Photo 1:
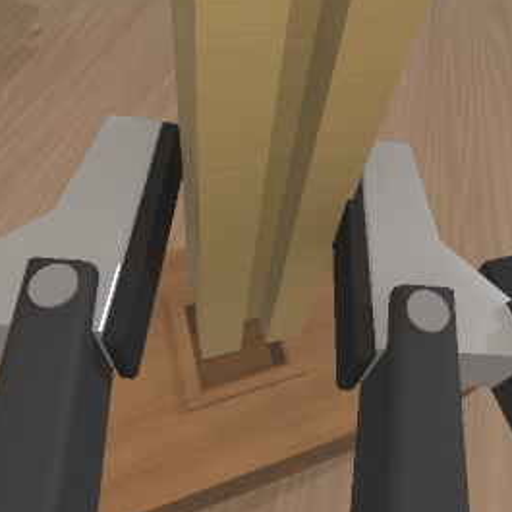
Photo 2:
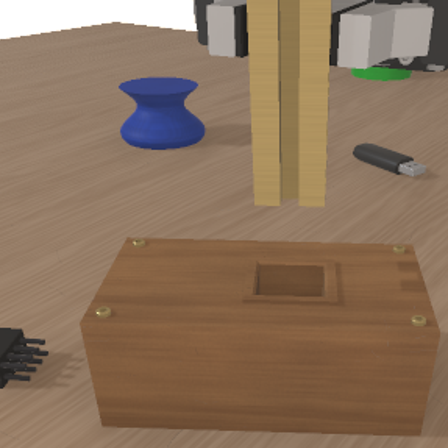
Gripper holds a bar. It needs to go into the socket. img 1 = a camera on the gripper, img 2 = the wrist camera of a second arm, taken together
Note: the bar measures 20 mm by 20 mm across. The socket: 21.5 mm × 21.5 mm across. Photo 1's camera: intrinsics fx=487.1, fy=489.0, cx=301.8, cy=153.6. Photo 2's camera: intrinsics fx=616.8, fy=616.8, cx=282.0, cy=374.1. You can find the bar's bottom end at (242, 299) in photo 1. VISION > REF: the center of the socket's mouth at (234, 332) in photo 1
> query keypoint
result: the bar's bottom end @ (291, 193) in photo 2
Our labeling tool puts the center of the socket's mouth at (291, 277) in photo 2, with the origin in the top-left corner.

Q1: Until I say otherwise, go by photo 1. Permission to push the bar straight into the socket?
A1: No. Twist the bar 2.6° anticlockwise, as seen from its upper end. Move the bar 1.4 mm to the left and 2.9 mm further from the camera. Then slide it straight in.
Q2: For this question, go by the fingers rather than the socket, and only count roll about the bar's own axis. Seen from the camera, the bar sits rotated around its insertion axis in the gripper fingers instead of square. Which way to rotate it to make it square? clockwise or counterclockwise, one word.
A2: clockwise
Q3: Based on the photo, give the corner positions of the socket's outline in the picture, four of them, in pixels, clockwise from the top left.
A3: (183, 304), (262, 284), (286, 361), (200, 389)
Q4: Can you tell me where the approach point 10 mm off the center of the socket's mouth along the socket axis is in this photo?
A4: (235, 317)
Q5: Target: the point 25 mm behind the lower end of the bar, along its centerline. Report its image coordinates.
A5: (250, 237)
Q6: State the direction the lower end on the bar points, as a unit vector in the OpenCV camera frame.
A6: [-0.15, 0.65, 0.75]
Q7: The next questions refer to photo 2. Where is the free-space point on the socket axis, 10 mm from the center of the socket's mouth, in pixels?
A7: (291, 249)
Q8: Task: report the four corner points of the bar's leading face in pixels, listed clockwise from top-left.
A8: (261, 180), (326, 182), (324, 206), (254, 205)
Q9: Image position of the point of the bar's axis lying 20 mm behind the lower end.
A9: (291, 123)
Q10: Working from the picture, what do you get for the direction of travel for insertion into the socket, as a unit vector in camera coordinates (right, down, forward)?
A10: [-0.01, 0.80, 0.60]
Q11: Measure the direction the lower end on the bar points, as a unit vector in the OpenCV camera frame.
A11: [0.01, 0.80, 0.60]
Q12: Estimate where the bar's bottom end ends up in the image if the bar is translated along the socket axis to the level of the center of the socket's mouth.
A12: (290, 273)
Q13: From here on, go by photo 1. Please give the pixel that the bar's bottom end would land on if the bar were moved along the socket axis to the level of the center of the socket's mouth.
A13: (238, 344)
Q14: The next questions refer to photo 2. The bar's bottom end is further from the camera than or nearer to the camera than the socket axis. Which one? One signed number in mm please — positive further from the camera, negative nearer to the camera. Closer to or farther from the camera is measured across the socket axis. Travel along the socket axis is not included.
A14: +3.2
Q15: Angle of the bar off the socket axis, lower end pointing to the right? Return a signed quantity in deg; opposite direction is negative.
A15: +1.2
